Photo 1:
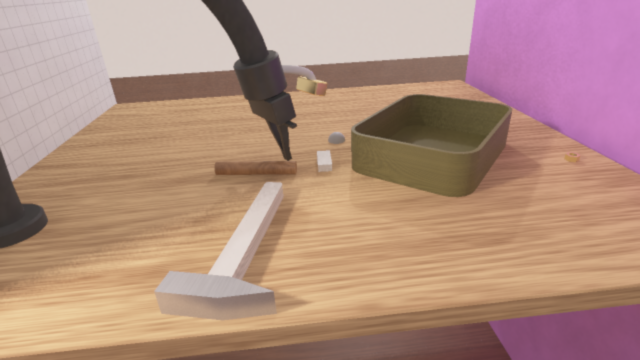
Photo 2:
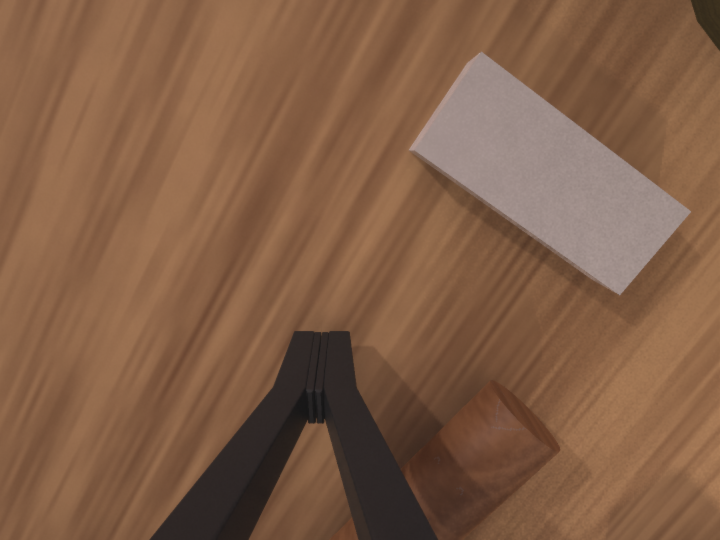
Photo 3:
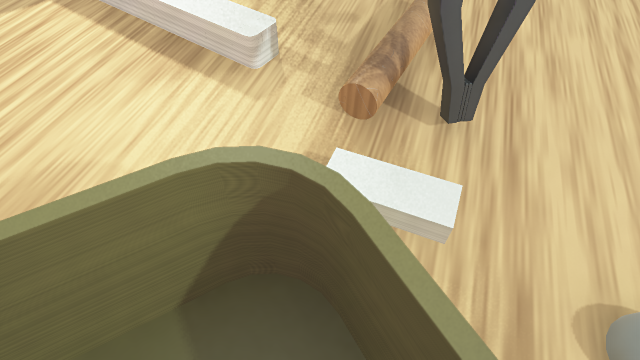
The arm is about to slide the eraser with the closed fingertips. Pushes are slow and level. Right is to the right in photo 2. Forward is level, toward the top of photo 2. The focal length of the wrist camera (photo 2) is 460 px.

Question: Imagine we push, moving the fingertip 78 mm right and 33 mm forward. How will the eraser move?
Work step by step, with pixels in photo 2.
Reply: The push goes from (322, 346) to (638, 223).
In photo 2, it goes mostly right.
The center of mass is at (543, 179).
The push's line passes below the center of mass.
Pushing right, below the center of mass, turns it counterclockwise.
Answer: It slides, and turns counterclockwise by about 30° (seen from above).
